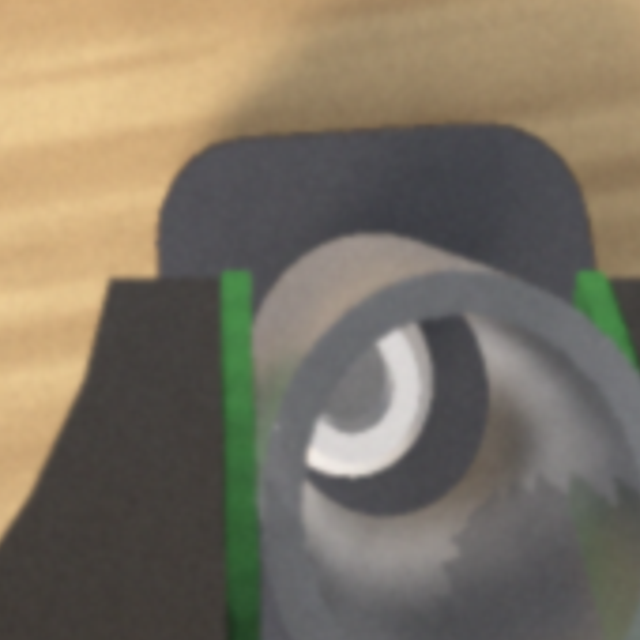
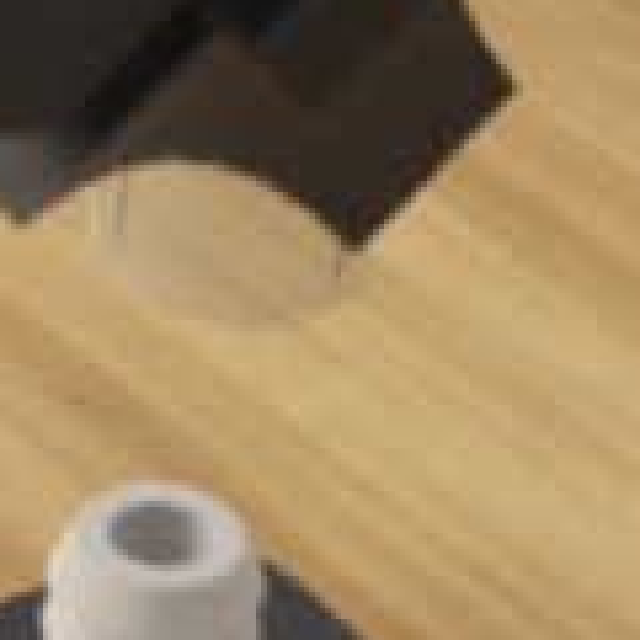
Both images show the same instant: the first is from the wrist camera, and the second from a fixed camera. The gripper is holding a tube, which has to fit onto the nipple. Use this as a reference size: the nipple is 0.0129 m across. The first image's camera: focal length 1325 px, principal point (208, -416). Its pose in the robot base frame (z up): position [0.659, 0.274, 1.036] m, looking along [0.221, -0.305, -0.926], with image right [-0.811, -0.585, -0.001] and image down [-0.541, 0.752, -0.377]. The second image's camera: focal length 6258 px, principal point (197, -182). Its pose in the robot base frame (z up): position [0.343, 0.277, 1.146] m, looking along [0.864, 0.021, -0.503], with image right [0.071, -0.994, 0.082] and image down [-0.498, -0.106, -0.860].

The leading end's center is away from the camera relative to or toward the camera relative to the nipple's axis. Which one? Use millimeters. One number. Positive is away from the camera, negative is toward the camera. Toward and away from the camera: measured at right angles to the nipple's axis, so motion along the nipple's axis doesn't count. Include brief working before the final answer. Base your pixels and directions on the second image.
Leading end at (229, 248), nipple at (160, 534)
Gap along the axis ≈ 19.5 mm
Pushed straight on, it lands at (201, 520)
Its miss has a component of 17.5 px away from the camera
Scale that way ≈ 10.17 px/mm
Offset = 17.5 / 10.17 = 1.7 mm
Answer: 1.7

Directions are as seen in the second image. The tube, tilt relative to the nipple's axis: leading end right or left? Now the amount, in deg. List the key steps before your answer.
Leading end at (229, 248)
10 mm back along its center line: (248, 102)
If it were straight, that would be at (244, 103)
The difference has a component of 3.9 px right
At about 17.6 px/mm, that's 3.9 / 17.6 = 0.2 mm
Its back end leans asin(0.2 / 10) = 1° that way, so its leading end points left
Answer: left, 1 degree

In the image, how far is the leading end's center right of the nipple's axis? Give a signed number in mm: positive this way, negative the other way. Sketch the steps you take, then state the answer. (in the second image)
Leading end at (229, 248), nipple at (160, 534)
Gap along the axis ≈ 19.5 mm
Pushed straight on, it lands at (201, 520)
Its miss has a component of 39.6 px right
Scale that way ≈ 16.93 px/mm
Offset = 39.6 / 16.93 = 2.3 mm
Answer: 2.3

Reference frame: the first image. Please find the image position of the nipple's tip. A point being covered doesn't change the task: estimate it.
(350, 382)

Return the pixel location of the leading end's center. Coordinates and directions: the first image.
(379, 385)

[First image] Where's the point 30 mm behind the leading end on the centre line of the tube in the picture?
(467, 499)

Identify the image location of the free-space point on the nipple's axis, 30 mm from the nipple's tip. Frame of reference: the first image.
(407, 486)

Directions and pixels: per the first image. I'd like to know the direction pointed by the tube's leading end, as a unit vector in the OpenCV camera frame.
[0.00, 0.40, 0.92]

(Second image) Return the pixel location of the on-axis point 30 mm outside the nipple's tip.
(202, 108)

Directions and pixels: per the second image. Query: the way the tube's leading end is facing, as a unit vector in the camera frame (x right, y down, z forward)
[-0.10, 0.87, 0.49]

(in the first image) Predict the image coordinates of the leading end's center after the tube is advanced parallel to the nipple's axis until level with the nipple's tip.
(348, 337)
